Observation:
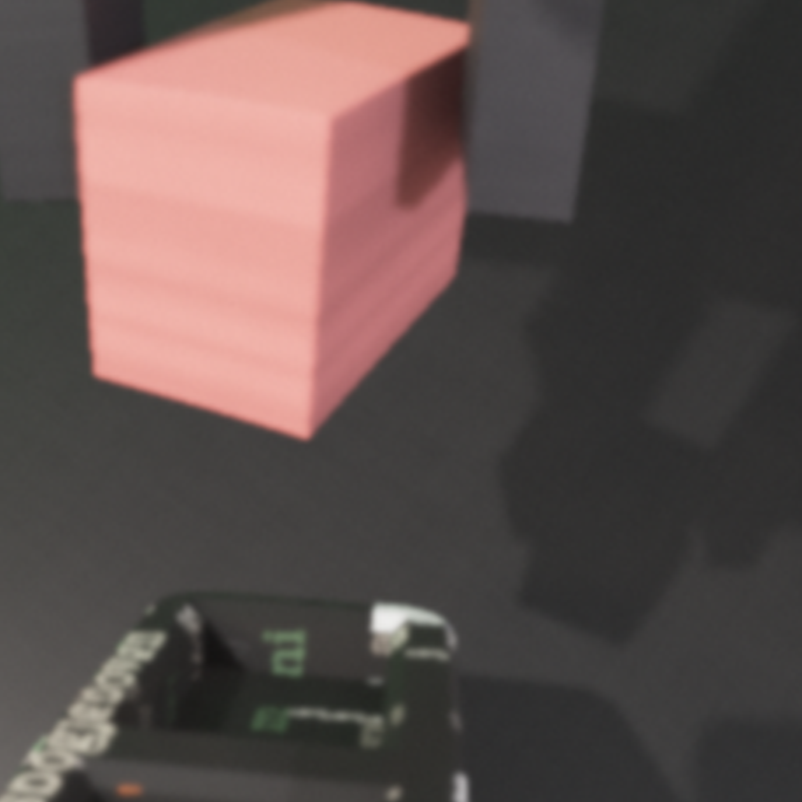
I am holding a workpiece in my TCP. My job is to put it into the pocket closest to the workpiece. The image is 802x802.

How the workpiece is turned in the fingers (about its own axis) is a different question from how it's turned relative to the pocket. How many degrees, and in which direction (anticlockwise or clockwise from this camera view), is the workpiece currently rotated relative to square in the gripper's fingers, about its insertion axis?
21°, clockwise

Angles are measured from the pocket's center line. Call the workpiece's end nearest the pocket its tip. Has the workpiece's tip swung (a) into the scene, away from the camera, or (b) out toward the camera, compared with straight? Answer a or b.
a

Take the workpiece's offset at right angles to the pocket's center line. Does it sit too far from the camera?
Yes.

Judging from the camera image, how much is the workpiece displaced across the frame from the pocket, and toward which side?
0.6 mm toward the left

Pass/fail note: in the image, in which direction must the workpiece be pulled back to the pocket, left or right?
Right

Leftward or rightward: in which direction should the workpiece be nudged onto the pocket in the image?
Rightward

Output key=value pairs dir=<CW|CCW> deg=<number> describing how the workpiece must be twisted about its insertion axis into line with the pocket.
dir=CCW deg=18

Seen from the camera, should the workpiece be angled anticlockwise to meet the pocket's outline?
Yes

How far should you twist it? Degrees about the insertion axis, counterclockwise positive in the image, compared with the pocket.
+18
